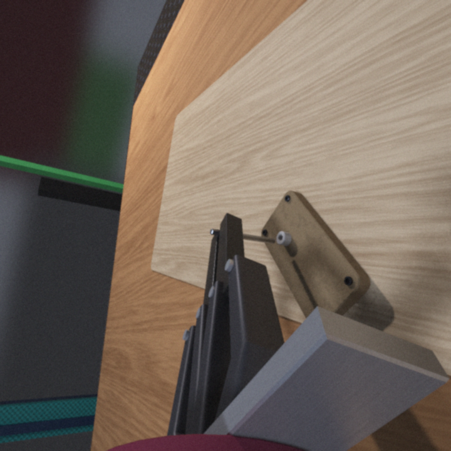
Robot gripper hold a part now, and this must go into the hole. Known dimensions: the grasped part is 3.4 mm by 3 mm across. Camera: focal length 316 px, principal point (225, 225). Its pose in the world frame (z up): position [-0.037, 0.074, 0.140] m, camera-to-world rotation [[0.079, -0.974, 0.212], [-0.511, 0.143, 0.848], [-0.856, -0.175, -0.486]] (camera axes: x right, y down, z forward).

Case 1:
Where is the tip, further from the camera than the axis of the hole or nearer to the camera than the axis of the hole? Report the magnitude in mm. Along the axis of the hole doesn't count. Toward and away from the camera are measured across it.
further, 2.0 mm
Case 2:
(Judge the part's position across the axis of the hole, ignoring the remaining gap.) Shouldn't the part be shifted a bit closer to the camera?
Yes
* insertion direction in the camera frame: [0.86, 0.17, 0.49]
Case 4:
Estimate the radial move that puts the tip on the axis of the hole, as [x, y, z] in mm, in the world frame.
[2.3, -2.6, 0.0]
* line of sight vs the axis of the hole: 51°
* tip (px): (274, 241)
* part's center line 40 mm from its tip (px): (215, 232)
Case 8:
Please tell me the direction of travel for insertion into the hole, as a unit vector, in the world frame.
[0.00, 0.00, -1.00]
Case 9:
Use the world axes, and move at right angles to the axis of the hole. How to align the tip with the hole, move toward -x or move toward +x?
+x
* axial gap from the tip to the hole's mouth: 2.7 mm
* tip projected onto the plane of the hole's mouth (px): (277, 241)
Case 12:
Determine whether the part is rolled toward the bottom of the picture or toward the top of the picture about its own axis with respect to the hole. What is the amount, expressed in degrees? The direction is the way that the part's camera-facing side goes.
Can't tell exactly from this view: probably between 45° up and 19° down. A closer look or another angle would help.
